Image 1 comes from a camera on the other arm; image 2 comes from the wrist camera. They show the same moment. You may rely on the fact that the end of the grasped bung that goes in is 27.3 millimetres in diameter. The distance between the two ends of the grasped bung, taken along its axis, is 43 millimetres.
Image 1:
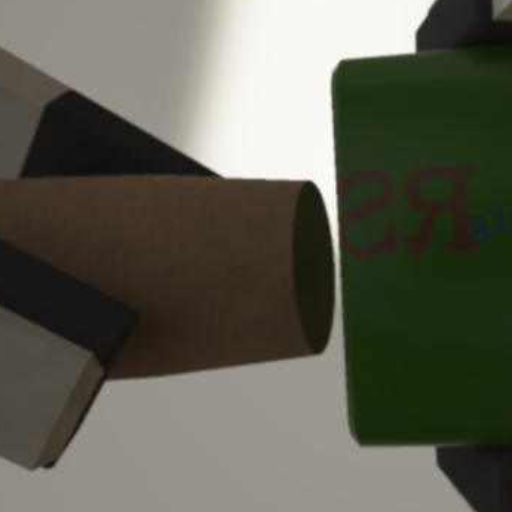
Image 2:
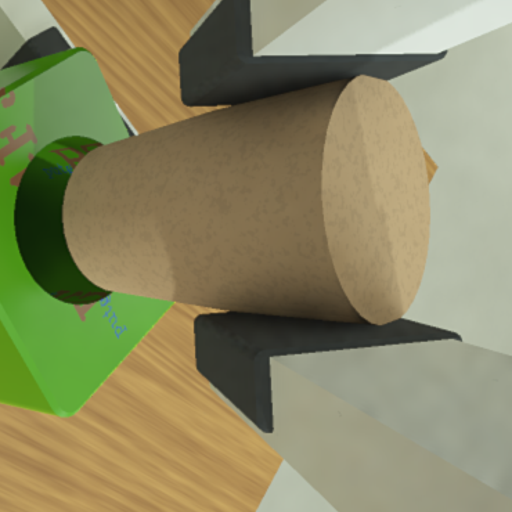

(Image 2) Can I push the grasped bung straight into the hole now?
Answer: Yes. It's lined up and straight, so guide it straight in.
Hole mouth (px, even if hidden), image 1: [379, 263]
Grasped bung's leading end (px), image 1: [316, 267]
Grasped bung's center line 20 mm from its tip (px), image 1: [172, 274]
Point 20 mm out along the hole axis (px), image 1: [232, 271]
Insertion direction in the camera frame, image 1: [0.99, -0.05, -0.13]
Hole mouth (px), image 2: [83, 220]
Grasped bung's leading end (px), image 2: [119, 217]
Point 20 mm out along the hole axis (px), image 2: [175, 214]
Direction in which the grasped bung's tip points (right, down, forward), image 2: [-0.75, 0.05, 0.66]
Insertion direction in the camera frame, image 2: [-0.75, 0.04, 0.66]
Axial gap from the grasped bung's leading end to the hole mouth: 8 mm
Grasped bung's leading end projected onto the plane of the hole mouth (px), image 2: [83, 219]
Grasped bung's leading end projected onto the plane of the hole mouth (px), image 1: [379, 264]
